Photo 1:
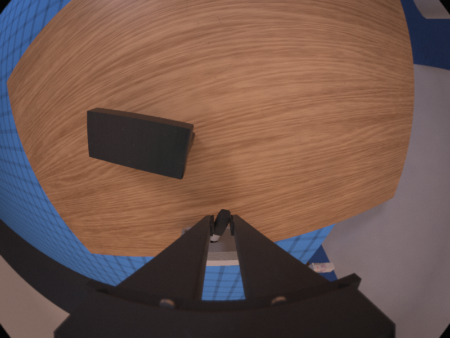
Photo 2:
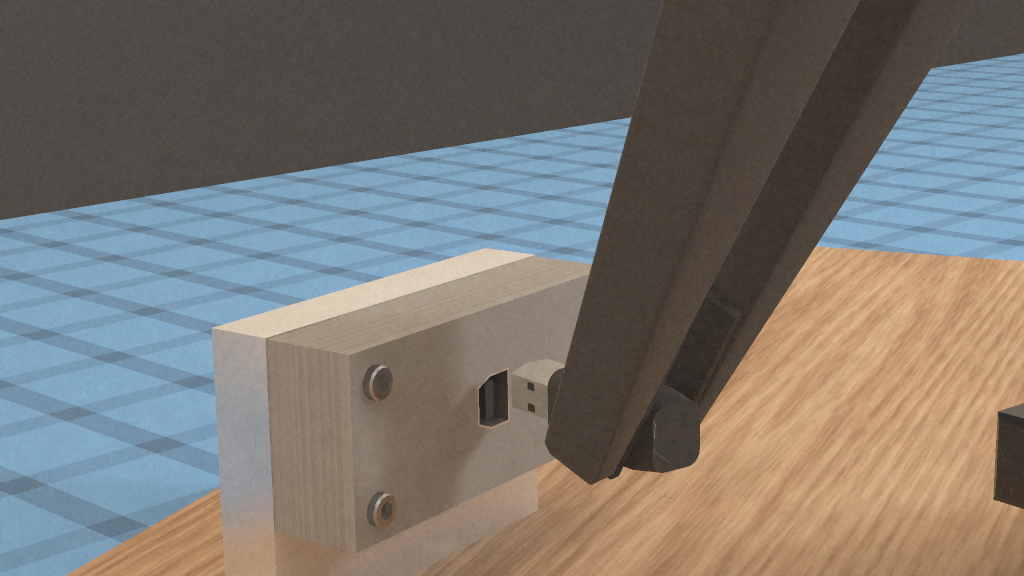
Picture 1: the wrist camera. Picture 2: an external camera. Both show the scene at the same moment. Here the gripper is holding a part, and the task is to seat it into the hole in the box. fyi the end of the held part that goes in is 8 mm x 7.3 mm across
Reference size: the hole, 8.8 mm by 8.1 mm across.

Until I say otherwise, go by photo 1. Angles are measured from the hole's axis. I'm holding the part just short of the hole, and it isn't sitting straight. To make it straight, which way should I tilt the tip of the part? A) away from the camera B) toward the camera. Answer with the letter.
B
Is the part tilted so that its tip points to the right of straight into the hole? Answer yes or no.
no
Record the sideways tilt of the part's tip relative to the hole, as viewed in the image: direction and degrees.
Left, 19°
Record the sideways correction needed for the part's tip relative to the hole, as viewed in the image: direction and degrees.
Right, 19°
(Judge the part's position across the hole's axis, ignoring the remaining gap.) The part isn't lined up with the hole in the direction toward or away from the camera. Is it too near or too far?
Too near
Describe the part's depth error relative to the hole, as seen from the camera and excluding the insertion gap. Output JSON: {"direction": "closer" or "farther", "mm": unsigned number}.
{"direction": "closer", "mm": 3.8}
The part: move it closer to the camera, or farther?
Farther
